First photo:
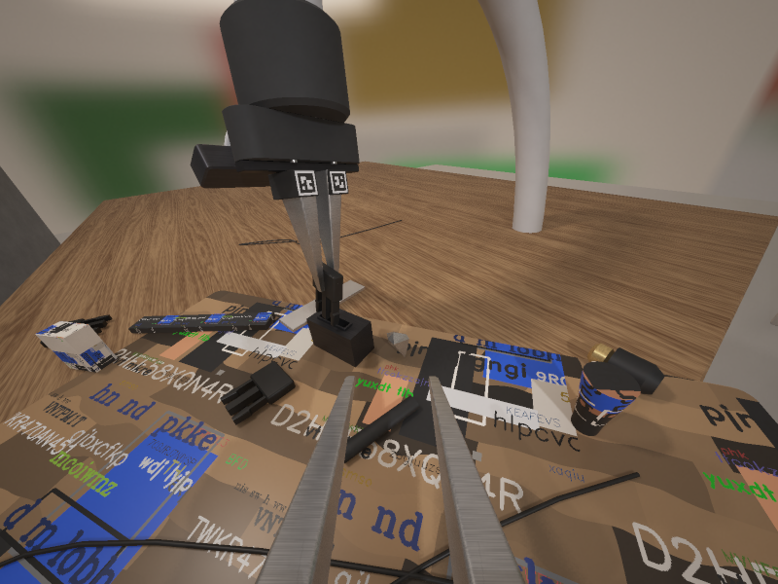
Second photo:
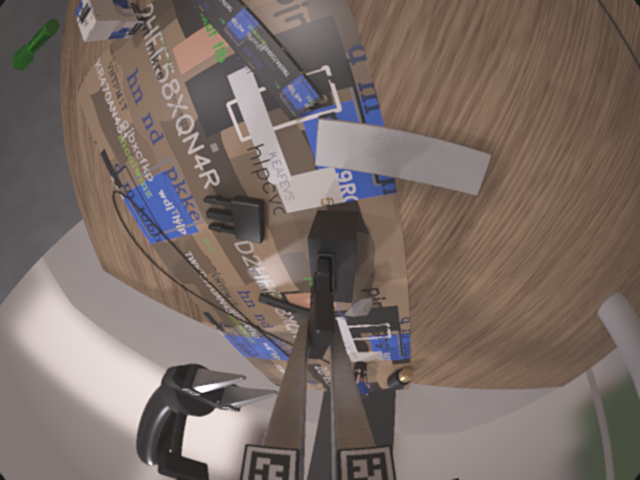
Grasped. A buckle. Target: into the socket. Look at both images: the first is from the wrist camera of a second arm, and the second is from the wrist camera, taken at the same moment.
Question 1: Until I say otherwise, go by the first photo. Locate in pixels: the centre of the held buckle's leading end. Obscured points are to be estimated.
(327, 317)
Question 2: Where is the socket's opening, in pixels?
(334, 319)
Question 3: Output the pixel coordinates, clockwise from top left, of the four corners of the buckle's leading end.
(315, 310), (322, 308), (339, 323), (332, 326)
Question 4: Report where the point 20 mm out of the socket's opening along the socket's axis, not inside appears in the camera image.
(330, 301)
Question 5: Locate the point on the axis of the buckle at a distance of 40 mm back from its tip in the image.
(327, 276)
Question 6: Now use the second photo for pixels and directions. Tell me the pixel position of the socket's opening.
(326, 276)
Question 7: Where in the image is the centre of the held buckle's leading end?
(318, 275)
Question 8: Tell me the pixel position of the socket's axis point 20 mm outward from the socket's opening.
(321, 300)
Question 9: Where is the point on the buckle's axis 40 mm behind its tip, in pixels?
(319, 334)
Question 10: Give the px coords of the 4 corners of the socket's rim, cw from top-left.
(318, 255), (332, 256), (332, 293), (321, 292)
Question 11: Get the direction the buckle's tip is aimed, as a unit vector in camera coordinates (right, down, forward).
[0.00, -0.67, 0.74]
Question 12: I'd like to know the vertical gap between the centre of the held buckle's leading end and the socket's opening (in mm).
4 mm
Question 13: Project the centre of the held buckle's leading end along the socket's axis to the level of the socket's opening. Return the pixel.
(319, 271)
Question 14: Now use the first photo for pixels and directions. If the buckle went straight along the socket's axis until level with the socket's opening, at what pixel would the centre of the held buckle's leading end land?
(327, 320)
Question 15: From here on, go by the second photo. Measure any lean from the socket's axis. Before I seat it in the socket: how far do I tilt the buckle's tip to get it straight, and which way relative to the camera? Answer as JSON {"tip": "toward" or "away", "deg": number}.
{"tip": "away", "deg": 4}
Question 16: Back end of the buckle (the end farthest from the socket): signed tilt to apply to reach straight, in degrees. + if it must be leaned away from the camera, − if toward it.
-4°
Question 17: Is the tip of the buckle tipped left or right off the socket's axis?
left
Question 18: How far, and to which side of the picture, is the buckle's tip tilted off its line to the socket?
10° to the left
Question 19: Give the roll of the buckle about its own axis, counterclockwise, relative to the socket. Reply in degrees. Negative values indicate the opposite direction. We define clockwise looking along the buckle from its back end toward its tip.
-13
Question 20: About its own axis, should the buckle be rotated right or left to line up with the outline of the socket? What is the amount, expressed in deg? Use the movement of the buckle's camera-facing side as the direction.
left, 13°
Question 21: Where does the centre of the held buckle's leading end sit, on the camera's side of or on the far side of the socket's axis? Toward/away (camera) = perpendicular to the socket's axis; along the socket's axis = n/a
camera's side
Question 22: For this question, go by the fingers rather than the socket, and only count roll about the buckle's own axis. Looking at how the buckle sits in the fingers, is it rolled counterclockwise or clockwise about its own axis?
clockwise
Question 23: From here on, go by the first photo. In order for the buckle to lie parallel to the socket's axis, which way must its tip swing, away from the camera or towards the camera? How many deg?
away, 1°
